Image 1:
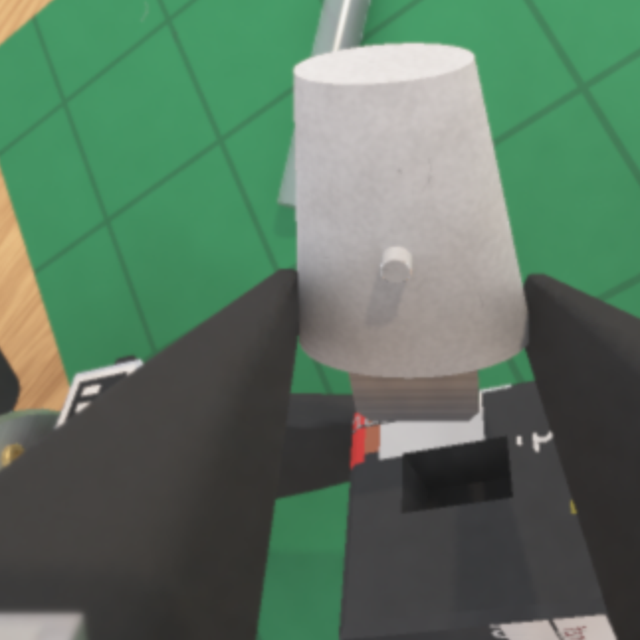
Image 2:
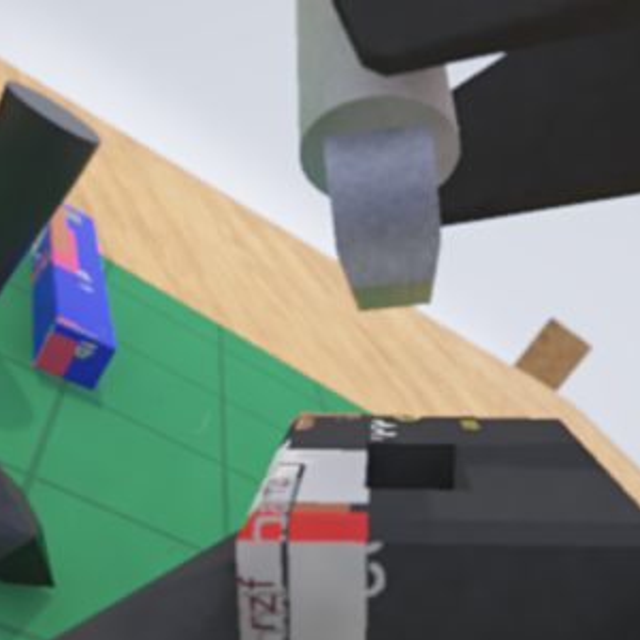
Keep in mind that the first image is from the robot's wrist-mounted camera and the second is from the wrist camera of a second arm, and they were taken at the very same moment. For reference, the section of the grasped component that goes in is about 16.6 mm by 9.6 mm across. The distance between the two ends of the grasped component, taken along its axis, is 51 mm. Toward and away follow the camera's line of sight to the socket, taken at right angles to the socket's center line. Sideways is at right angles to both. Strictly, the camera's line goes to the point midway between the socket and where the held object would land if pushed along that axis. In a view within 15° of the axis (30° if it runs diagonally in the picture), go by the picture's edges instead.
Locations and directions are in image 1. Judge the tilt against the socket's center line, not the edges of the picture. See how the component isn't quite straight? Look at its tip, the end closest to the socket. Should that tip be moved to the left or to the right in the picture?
Right
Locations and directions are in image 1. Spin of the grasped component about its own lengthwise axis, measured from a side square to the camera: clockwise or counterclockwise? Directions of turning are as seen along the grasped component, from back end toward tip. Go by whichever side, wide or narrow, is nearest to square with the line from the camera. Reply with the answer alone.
clockwise
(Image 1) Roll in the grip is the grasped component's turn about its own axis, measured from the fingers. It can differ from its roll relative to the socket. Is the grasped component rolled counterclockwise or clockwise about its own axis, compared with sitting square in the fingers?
clockwise
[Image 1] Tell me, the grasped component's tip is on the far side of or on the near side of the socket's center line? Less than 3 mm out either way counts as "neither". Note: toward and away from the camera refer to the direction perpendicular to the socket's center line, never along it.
neither
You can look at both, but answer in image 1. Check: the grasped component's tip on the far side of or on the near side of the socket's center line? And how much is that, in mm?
2 mm to the far side
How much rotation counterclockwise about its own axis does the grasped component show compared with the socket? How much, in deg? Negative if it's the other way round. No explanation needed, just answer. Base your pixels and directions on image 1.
-1
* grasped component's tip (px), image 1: [420, 399]
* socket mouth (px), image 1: [454, 474]
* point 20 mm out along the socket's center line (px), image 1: [412, 404]
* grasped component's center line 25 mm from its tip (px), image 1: [405, 263]
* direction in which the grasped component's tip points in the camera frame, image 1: [0.11, 0.78, 0.62]
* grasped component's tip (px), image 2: [393, 297]
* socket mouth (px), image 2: [414, 464]
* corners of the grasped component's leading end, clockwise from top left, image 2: [349, 288], [435, 279], [431, 304], [359, 312]
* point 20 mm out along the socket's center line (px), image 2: [420, 269]
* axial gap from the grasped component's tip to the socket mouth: 17 mm
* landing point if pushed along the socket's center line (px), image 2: [390, 463]
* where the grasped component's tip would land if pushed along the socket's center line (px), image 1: [456, 459]
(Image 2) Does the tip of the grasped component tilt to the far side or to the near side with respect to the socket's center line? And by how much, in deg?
14° to the near side
